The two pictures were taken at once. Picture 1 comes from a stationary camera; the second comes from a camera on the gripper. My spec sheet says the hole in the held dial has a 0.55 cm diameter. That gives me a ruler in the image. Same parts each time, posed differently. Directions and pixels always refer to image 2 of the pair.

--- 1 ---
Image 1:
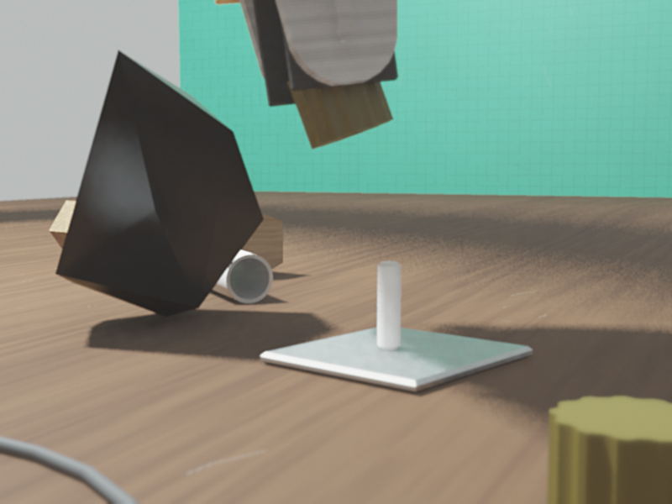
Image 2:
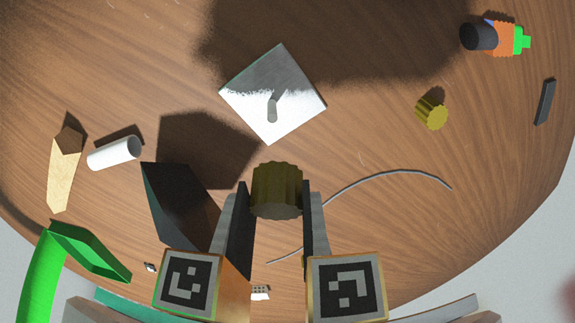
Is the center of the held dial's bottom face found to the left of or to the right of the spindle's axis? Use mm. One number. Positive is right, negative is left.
0.9
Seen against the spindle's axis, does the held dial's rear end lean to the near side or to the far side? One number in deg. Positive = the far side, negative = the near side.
19
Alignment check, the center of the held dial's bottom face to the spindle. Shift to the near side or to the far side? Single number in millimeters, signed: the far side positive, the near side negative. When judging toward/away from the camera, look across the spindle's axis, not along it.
-8.9
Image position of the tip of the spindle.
(272, 119)

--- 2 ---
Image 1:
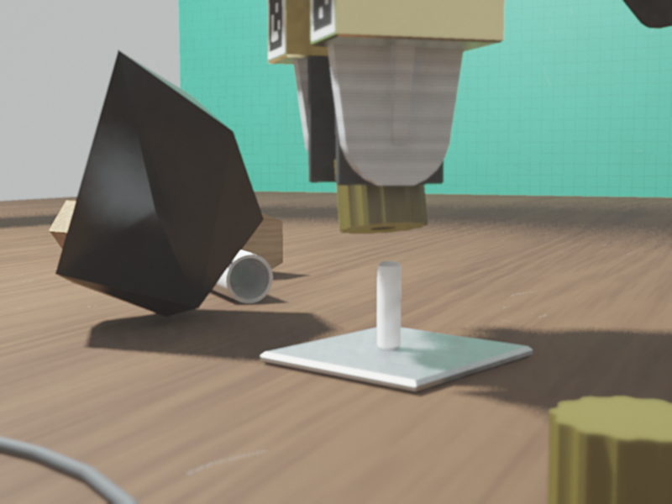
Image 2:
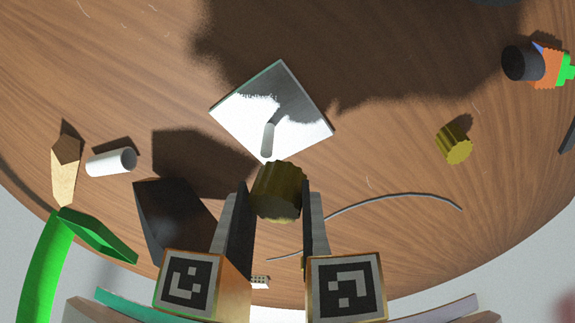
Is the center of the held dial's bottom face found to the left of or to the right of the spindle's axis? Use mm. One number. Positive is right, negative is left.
7.4
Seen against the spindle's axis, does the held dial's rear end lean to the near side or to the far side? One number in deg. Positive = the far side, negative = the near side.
2
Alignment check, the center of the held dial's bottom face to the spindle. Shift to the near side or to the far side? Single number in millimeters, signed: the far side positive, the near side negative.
-2.9
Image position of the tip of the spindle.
(265, 155)
